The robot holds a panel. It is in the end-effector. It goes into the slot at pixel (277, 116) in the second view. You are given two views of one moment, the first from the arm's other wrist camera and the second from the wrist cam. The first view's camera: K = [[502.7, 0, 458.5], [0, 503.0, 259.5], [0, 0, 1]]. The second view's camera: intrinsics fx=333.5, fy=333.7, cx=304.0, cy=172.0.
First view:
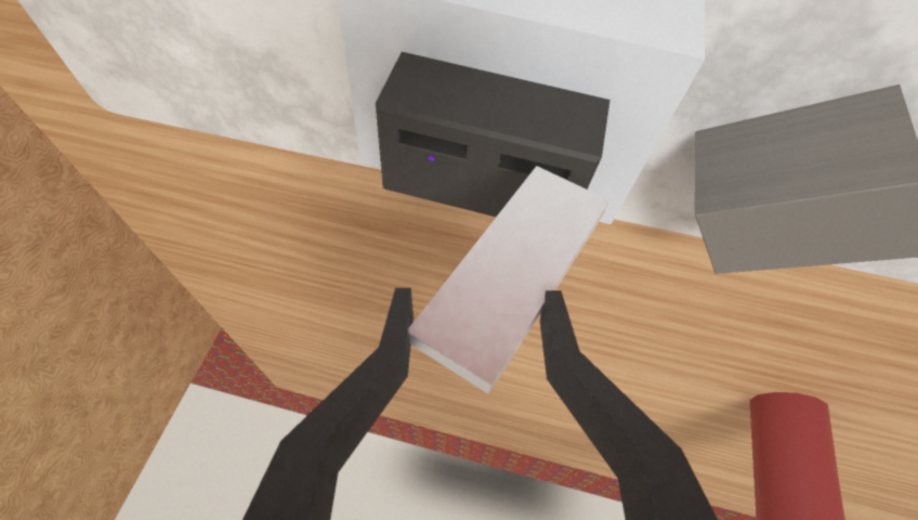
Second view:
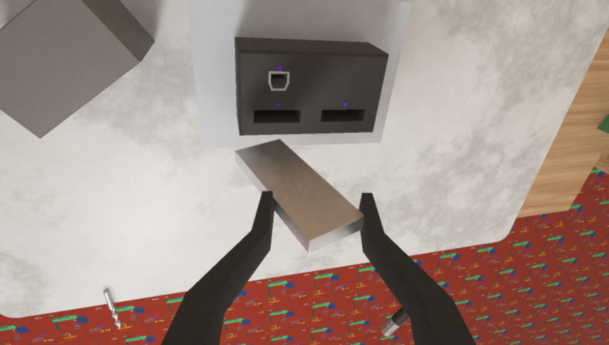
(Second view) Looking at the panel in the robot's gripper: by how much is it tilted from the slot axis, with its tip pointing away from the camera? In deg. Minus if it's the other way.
-6
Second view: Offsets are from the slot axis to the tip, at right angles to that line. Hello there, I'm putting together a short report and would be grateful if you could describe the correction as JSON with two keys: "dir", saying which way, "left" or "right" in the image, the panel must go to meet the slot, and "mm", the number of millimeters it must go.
{"dir": "right", "mm": 14.6}
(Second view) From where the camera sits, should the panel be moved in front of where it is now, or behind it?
in front
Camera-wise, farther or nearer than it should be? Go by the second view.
Farther
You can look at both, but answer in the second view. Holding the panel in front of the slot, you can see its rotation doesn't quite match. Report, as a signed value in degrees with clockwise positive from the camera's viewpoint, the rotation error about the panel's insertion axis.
-4 degrees
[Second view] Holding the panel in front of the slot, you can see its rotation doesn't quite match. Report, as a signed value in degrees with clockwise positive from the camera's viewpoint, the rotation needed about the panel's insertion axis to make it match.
+4 degrees
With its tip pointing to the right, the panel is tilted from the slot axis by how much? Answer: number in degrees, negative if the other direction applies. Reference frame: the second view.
-18
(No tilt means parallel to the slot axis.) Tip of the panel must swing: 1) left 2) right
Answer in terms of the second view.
2
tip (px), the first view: (570, 189)
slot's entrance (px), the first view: (534, 169)
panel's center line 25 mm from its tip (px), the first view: (531, 243)
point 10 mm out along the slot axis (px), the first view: (529, 191)
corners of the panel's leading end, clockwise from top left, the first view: (537, 165), (609, 200), (604, 214), (533, 180)
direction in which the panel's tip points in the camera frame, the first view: [0.55, -0.69, 0.47]
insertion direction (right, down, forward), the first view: [0.25, -0.82, 0.52]
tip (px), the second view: (258, 150)
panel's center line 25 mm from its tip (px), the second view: (281, 174)
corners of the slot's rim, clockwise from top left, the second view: (253, 110), (300, 110), (299, 122), (253, 122)
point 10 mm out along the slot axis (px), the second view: (280, 124)
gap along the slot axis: 15.5 mm
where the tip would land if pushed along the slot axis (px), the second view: (255, 136)
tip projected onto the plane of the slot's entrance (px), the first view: (576, 154)
